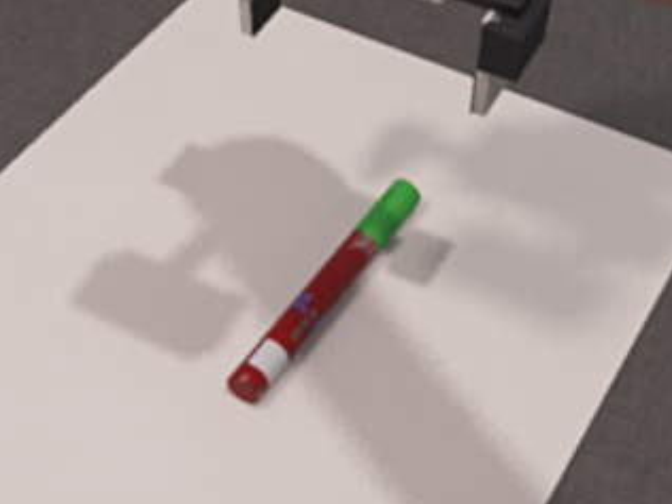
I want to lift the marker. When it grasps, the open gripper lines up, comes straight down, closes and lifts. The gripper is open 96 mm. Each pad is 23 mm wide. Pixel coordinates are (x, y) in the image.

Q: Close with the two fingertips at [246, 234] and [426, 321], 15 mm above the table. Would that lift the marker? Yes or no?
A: No
